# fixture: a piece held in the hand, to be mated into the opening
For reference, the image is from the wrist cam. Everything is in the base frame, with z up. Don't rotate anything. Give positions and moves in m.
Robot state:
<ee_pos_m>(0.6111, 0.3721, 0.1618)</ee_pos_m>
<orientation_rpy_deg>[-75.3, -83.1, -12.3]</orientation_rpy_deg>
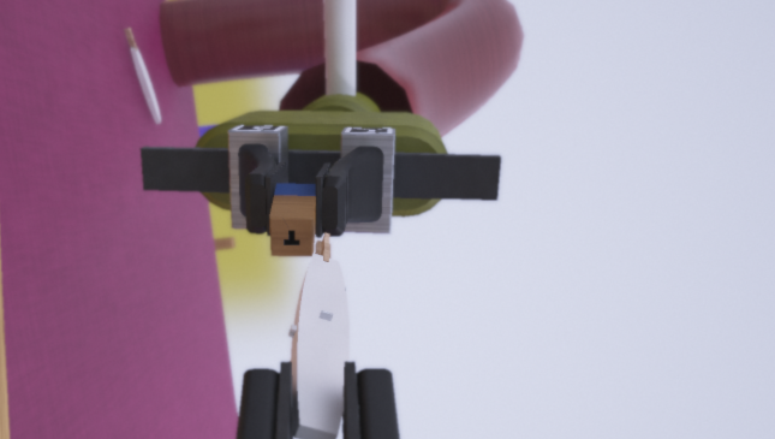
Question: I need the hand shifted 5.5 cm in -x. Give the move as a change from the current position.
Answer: (-0.0550, 0.0000, 0.0000)

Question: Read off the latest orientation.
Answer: [-75.3, -83.1, -12.3]
